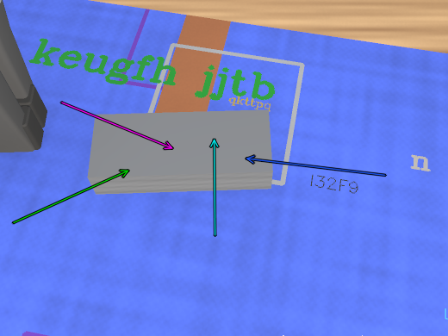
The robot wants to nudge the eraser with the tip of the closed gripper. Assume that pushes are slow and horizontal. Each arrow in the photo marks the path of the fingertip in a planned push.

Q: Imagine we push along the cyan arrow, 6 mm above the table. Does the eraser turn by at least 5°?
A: Yes.
